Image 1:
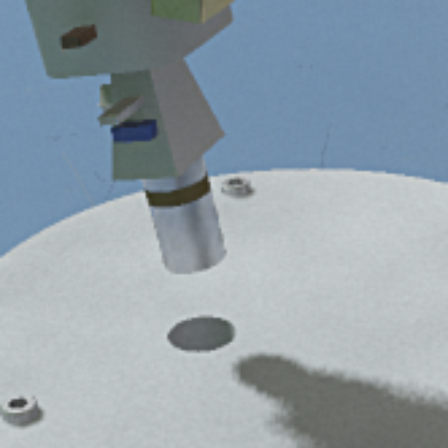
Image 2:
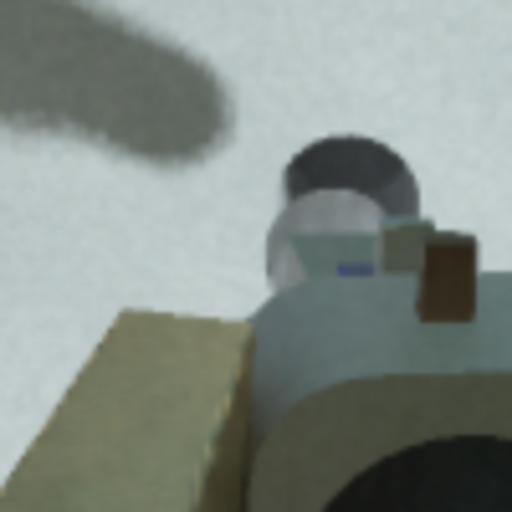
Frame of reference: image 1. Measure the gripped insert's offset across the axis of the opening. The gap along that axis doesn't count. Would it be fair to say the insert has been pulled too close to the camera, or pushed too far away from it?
pulled
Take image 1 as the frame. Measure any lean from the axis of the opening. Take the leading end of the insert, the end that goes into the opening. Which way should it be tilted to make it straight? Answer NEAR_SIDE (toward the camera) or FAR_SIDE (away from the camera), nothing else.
FAR_SIDE
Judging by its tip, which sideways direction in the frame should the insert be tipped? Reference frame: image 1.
Left
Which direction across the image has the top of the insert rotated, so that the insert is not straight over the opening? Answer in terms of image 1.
Left
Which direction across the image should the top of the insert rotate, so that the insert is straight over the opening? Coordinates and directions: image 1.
Right
